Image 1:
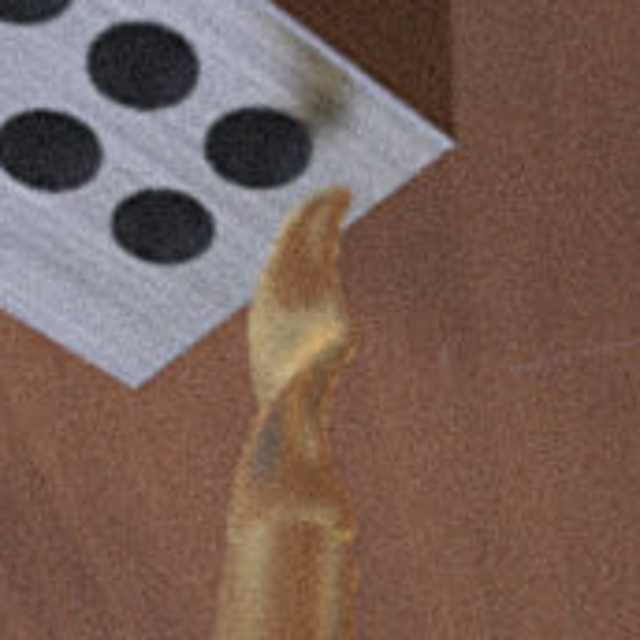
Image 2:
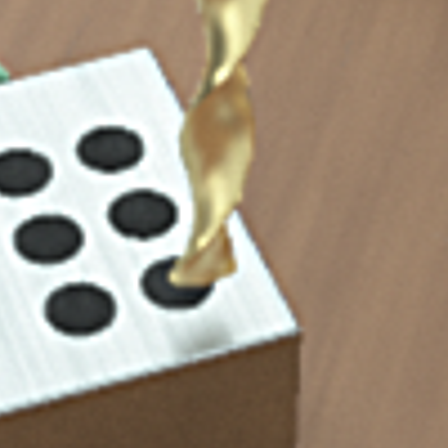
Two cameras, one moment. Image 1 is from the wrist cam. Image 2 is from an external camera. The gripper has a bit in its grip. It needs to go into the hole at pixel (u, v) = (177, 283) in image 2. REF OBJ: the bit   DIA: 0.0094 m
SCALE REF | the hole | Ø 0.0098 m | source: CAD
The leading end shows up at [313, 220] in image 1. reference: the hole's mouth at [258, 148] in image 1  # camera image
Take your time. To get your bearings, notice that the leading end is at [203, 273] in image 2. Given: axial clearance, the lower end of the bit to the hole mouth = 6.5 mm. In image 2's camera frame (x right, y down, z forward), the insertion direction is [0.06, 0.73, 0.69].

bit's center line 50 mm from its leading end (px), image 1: [287, 606]
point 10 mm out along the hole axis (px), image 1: [254, 227]
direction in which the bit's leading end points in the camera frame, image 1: [0.02, -0.65, 0.76]
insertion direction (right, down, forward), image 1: [0.01, -0.79, 0.61]
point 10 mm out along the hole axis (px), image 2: [176, 229]
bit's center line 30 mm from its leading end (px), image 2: [222, 71]
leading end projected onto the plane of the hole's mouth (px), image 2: [203, 308]
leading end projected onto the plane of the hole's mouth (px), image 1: [314, 169]

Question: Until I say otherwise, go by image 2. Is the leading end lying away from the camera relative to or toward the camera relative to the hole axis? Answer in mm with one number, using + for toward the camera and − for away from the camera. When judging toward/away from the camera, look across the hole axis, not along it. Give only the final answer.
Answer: 4.3

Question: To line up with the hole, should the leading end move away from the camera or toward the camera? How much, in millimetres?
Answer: away, 4.3 mm

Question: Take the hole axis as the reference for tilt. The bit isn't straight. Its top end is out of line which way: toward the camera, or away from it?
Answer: away

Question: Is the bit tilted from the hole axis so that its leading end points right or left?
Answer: left

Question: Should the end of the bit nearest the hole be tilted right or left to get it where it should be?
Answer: right

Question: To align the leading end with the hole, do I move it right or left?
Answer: left

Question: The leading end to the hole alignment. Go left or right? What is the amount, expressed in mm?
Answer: left, 3.4 mm
